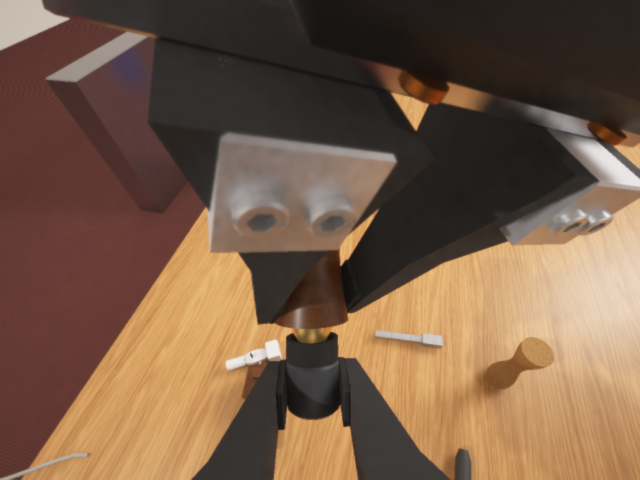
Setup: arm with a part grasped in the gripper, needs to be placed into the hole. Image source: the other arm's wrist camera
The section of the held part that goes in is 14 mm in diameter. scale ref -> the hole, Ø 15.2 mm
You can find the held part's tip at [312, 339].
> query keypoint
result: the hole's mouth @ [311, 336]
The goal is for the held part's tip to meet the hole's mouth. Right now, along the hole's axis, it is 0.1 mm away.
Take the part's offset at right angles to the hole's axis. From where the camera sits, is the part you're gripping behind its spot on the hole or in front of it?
In front

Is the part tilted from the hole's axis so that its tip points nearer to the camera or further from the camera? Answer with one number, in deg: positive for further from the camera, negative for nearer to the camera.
0

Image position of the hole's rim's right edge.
[333, 335]

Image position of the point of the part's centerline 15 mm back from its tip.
[310, 293]

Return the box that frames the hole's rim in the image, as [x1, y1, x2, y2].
[290, 330, 333, 343]

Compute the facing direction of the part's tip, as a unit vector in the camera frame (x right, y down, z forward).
[0.03, 1.00, -0.04]

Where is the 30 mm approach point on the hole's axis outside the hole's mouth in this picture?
[309, 249]

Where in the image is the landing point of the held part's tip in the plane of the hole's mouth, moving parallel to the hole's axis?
[312, 339]

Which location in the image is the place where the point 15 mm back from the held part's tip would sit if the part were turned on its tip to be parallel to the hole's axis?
[310, 293]
